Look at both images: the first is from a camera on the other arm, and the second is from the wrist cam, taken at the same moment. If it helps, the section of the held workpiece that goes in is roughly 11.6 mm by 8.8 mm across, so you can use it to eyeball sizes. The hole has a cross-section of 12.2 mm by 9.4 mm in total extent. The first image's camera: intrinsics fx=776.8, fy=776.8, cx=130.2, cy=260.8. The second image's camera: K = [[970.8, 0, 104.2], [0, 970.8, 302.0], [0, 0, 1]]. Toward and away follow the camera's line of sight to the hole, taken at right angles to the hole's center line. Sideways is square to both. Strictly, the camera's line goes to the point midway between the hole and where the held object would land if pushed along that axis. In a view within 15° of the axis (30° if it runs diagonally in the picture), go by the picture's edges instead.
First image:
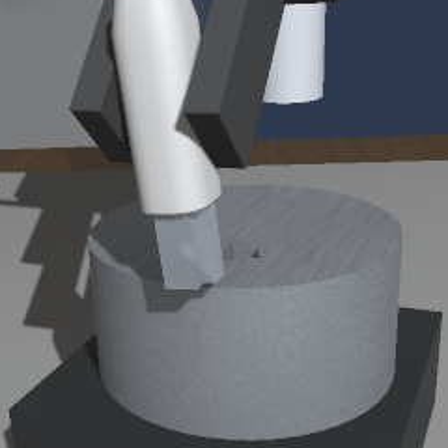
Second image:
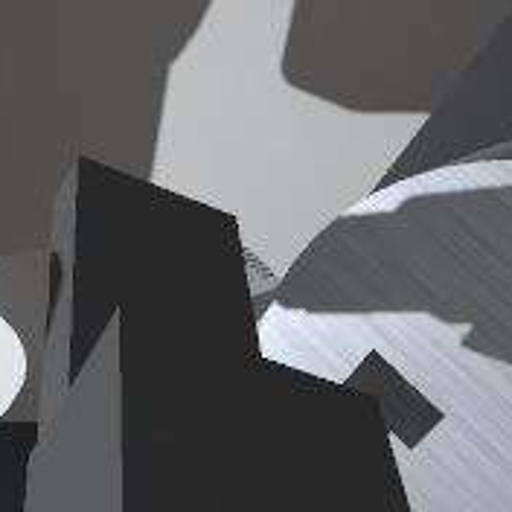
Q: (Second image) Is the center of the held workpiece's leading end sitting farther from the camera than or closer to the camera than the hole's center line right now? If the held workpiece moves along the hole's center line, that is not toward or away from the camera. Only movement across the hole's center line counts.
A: farther
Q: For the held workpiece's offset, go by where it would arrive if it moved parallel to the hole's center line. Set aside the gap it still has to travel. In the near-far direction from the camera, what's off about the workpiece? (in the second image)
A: It's too far from the camera.
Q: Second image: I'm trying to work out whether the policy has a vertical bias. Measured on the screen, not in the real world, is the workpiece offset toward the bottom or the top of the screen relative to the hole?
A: Top
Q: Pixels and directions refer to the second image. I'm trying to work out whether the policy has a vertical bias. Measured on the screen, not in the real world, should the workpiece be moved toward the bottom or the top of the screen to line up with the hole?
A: Bottom
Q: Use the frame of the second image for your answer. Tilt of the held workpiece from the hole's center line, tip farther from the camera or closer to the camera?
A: farther
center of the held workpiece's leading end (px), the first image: x=193, y=279
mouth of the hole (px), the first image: x=239, y=251
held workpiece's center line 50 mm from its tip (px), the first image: x=152, y=8
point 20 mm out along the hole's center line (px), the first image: x=237, y=162
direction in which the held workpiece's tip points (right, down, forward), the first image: [0.17, 0.93, 0.31]
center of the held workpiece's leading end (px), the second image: x=243, y=273
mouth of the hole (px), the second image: x=392, y=399
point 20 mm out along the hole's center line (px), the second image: x=320, y=454
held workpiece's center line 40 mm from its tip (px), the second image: x=60, y=327
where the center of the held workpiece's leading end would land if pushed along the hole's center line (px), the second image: x=256, y=268
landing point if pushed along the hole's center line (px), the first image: x=193, y=295
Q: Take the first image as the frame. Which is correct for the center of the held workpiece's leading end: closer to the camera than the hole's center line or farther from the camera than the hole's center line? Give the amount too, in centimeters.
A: closer, 2.33 cm
